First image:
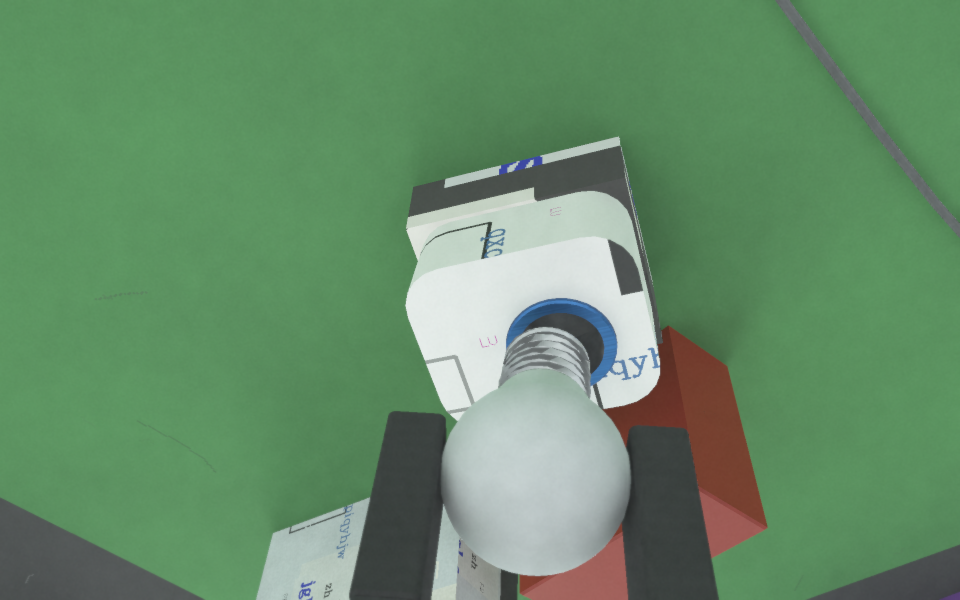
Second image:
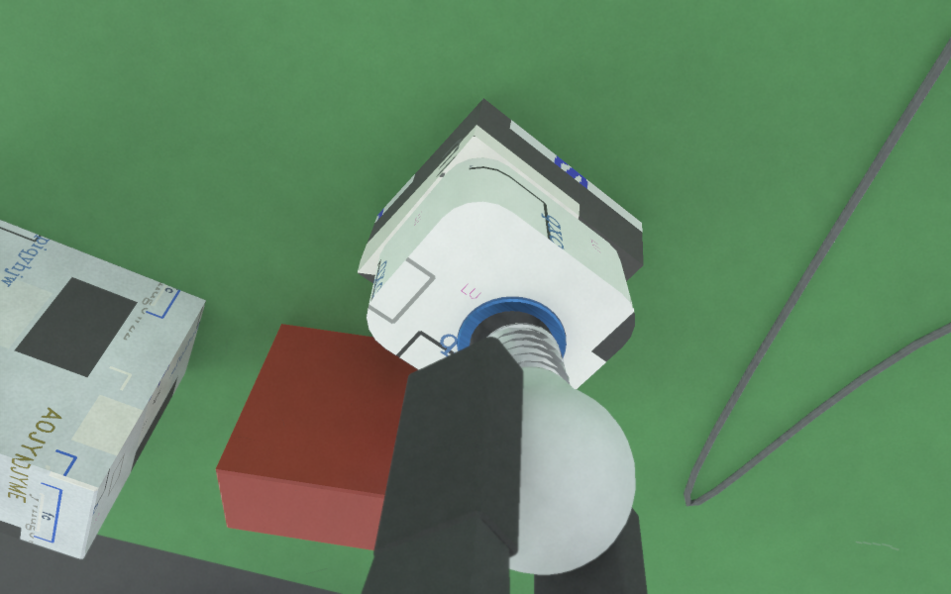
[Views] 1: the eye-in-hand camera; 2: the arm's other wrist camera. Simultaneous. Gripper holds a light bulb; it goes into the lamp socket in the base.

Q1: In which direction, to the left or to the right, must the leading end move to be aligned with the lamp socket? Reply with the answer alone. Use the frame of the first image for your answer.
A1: right

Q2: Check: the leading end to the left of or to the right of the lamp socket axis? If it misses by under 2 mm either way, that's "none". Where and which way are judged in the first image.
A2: left

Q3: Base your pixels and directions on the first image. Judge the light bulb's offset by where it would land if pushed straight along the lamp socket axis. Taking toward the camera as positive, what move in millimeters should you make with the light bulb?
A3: -3.2 mm

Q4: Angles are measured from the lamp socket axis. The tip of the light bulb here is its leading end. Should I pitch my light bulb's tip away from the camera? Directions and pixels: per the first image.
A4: No.

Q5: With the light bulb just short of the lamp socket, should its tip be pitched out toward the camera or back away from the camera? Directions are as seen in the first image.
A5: Out toward the camera

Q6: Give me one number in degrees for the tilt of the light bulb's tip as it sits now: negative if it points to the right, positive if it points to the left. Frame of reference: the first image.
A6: -2°
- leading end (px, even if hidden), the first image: (547, 363)
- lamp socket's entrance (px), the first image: (561, 349)
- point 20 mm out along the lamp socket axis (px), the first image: (559, 410)
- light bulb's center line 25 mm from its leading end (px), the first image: (539, 437)
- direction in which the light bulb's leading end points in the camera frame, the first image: [0.12, -0.42, 0.90]
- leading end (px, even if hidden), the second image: (518, 358)
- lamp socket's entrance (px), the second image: (511, 346)
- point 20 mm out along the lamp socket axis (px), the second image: (514, 408)
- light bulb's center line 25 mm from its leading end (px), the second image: (532, 435)
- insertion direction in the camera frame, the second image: [0.01, -0.53, 0.85]
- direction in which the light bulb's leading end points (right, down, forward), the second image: [-0.05, -0.45, 0.89]
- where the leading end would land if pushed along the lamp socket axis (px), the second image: (516, 330)
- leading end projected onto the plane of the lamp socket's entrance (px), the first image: (548, 335)

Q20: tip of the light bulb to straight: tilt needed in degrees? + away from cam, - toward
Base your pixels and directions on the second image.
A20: -4°

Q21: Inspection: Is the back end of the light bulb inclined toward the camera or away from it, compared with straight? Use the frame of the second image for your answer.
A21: The back end is inclined 4° toward the camera.
